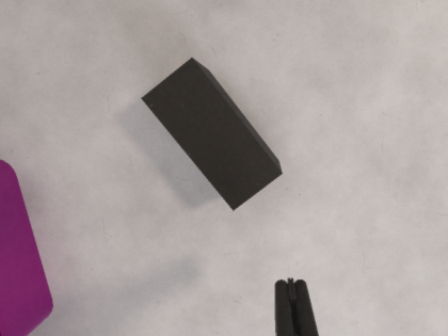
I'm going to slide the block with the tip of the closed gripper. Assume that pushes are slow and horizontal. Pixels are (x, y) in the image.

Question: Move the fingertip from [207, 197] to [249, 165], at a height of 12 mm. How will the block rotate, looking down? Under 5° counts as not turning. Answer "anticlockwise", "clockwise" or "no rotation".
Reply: anticlockwise
